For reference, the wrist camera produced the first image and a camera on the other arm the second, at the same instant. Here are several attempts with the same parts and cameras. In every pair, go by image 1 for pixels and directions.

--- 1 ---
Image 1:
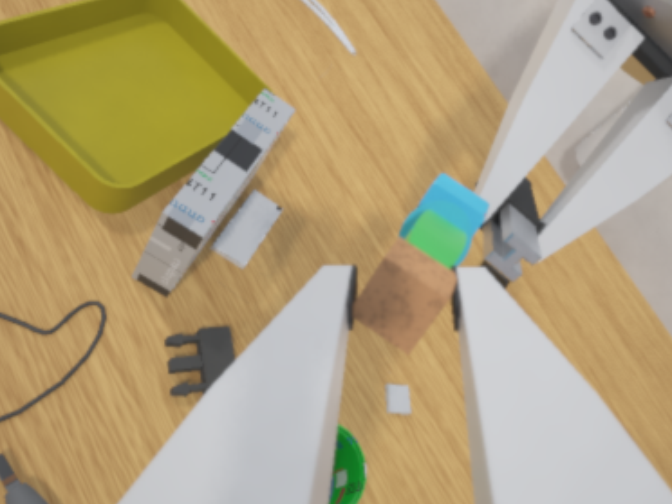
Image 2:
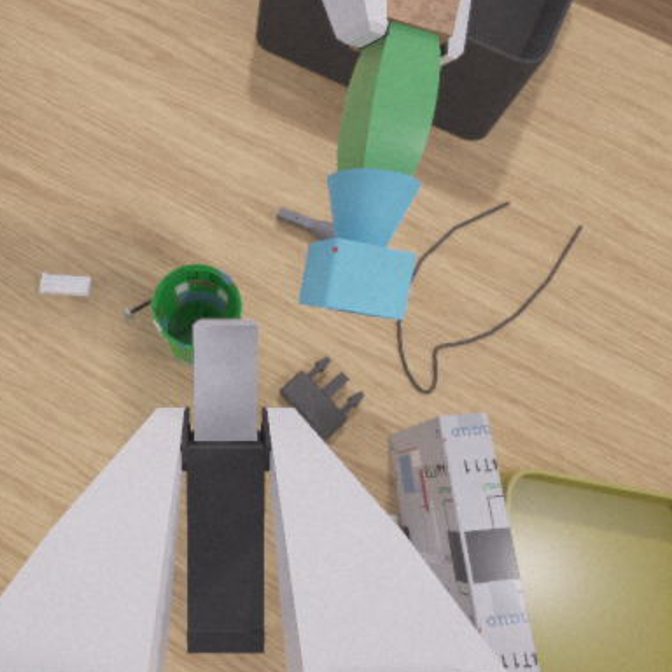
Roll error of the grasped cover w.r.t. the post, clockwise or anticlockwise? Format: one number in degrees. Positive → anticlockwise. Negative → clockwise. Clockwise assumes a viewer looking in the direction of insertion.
10
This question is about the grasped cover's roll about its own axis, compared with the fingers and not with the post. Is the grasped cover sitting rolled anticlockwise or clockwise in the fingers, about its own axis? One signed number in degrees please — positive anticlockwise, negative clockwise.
-30
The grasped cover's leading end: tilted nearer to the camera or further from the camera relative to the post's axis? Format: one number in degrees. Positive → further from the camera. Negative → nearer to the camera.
7
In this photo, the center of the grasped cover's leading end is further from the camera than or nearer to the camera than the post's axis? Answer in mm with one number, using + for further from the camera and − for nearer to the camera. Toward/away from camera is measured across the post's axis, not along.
-20.9

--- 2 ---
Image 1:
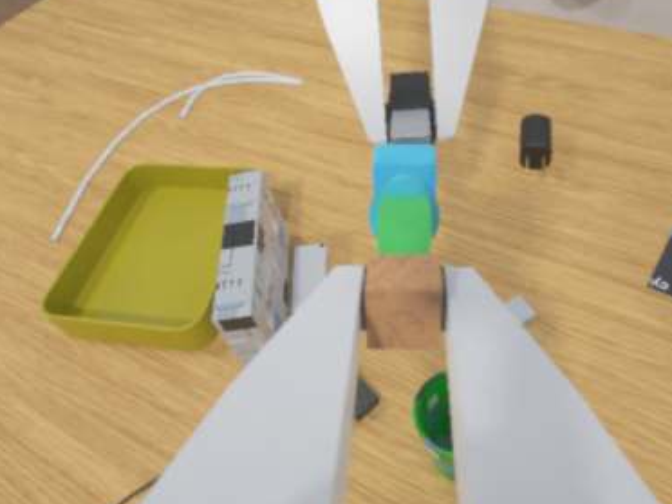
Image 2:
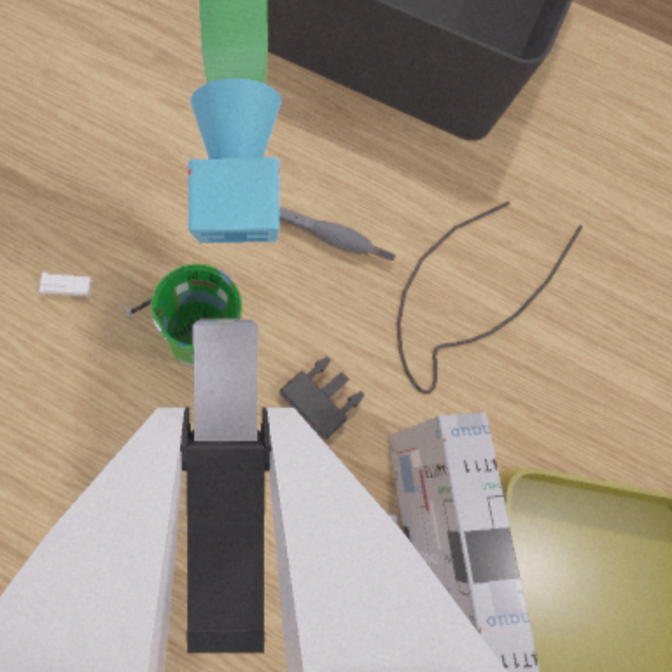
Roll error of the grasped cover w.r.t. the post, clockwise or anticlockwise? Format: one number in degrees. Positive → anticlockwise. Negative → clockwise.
-5
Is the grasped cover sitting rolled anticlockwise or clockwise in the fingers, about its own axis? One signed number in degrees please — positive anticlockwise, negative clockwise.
0
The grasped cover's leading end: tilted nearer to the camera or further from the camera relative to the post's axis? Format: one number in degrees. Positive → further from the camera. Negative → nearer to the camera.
-2
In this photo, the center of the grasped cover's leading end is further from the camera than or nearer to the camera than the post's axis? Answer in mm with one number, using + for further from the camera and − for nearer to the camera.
-1.5

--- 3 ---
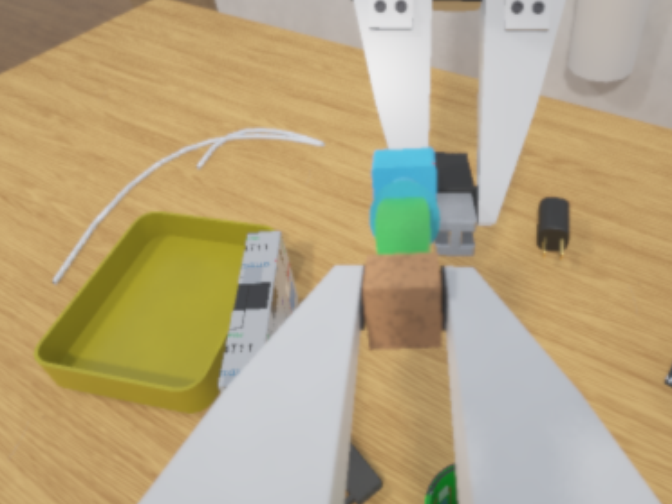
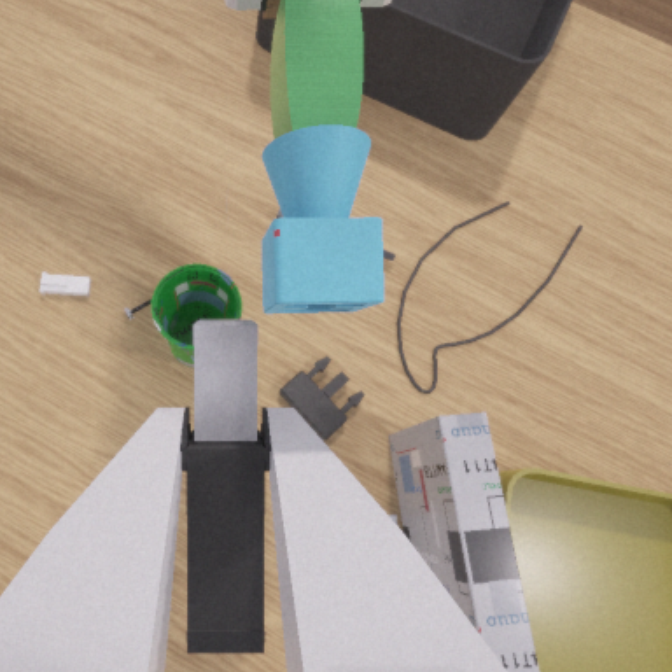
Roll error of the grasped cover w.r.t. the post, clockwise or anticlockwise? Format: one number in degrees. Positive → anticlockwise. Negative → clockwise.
4
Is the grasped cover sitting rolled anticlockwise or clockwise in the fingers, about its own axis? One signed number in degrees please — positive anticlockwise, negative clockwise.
4
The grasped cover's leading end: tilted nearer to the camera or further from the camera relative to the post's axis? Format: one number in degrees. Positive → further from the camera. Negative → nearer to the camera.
-6
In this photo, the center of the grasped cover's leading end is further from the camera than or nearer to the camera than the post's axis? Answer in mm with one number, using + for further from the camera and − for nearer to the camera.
-26.4

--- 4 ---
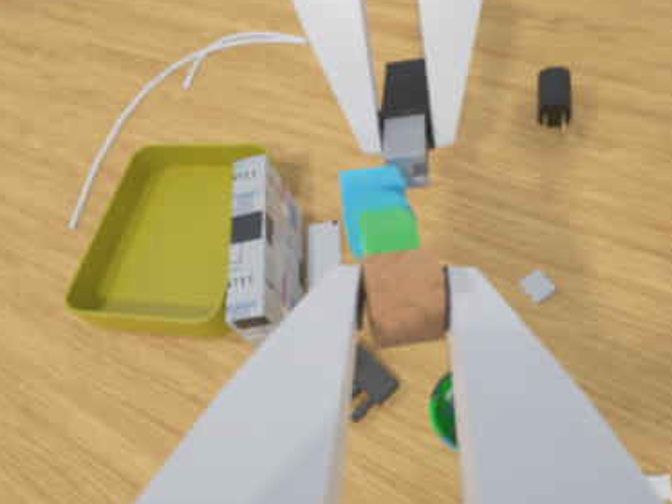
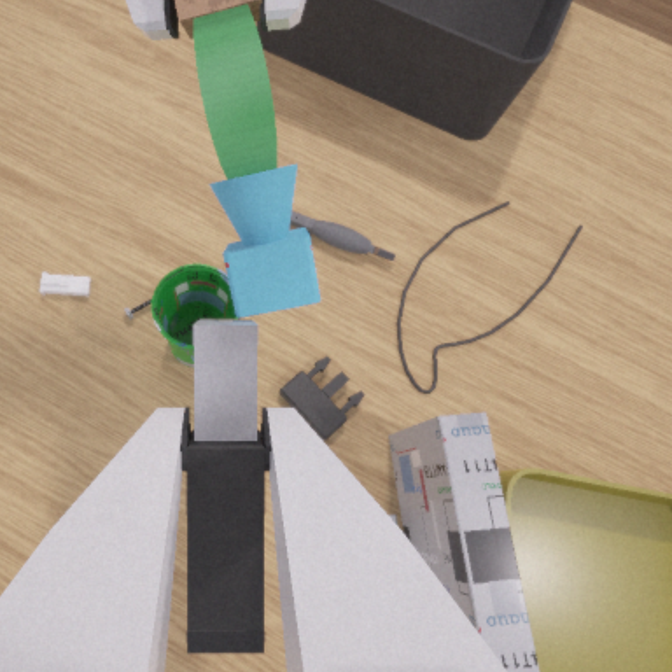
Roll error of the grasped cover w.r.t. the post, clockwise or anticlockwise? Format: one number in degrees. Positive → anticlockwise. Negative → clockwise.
-6
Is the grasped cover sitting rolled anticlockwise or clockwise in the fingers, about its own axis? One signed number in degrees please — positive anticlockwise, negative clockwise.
4
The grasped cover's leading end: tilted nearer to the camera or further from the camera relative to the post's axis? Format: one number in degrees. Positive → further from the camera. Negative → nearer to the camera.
15
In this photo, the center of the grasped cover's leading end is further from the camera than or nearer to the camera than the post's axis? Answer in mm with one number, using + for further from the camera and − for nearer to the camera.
7.3

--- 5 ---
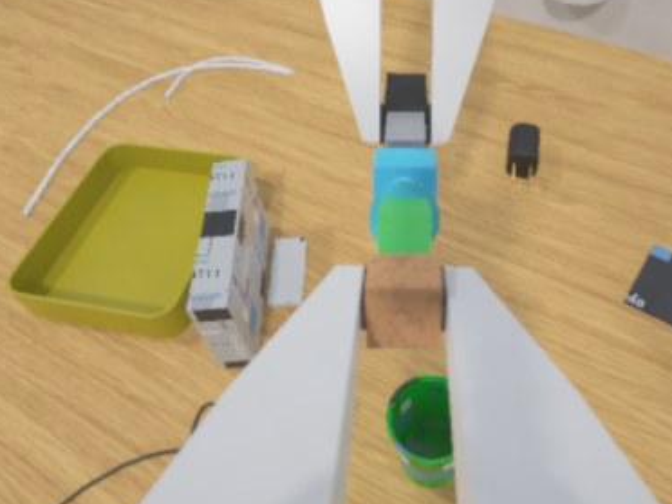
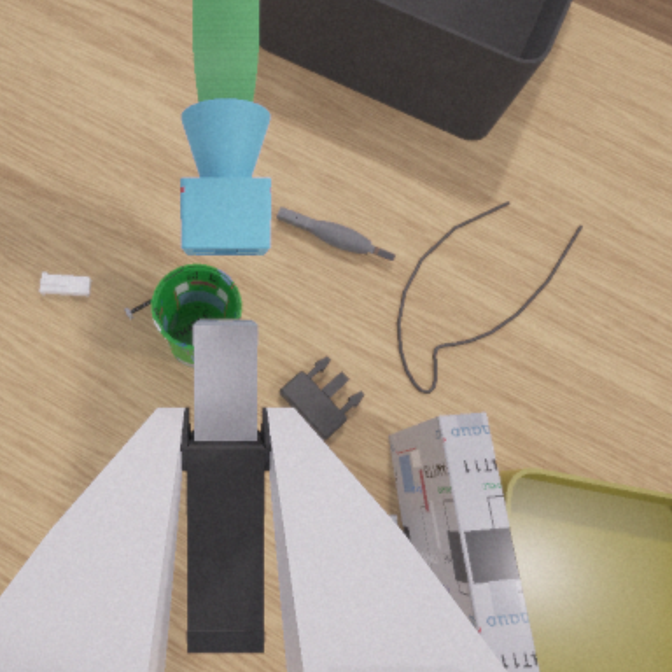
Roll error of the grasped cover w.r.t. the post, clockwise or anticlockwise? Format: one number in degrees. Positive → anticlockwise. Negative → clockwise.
0
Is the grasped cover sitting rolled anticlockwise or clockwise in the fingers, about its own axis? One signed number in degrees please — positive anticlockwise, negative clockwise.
0
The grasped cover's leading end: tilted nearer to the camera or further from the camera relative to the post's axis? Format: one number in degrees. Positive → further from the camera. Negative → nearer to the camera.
0
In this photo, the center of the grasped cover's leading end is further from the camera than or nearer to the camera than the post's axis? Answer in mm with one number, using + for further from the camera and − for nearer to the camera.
0.0

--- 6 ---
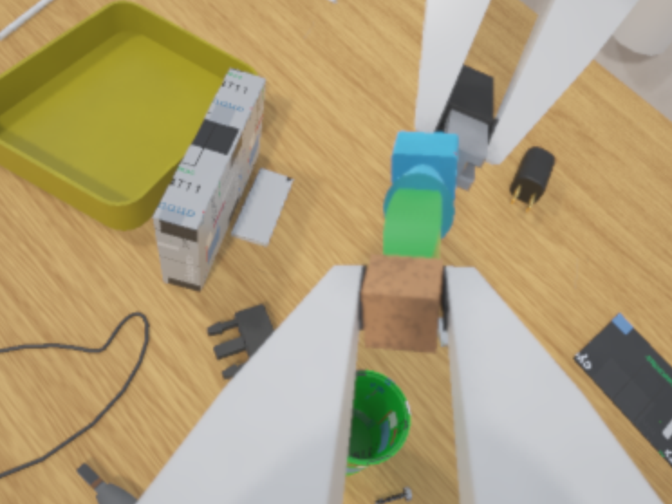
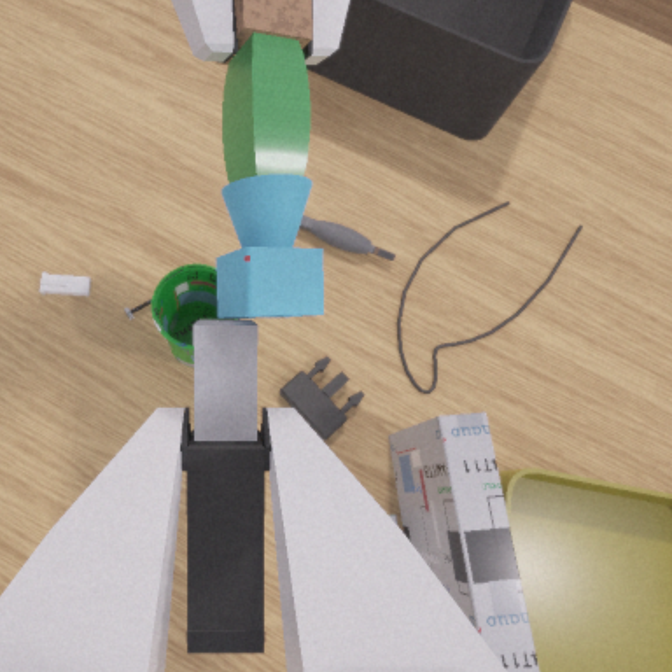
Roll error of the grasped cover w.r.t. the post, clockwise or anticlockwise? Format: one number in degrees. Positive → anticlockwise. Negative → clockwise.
21
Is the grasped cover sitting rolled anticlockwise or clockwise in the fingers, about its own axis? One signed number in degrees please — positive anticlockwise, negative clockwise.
1
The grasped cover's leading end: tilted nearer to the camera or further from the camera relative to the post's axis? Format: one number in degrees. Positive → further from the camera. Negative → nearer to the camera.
-3
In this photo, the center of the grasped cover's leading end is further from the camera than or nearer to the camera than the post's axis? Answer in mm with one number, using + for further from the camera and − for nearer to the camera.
-1.9
